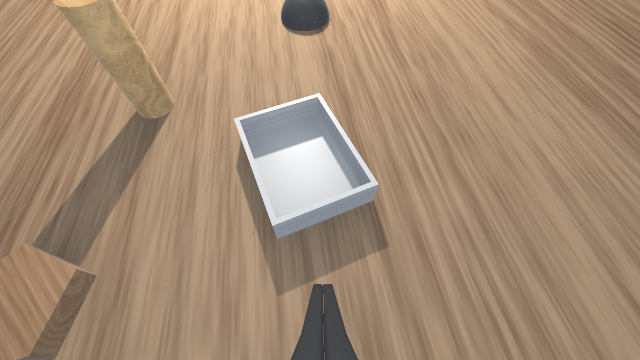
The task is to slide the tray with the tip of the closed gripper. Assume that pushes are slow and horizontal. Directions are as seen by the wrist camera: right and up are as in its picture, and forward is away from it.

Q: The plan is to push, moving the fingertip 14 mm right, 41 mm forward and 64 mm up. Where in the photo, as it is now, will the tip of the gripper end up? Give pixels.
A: (341, 189)

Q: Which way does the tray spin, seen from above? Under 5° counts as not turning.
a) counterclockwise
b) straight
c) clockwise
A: a

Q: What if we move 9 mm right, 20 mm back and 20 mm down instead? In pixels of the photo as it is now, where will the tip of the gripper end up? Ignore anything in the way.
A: (340, 345)

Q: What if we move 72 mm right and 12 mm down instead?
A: (438, 312)

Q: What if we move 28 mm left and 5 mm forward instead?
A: (279, 290)

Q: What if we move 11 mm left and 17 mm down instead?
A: (304, 321)
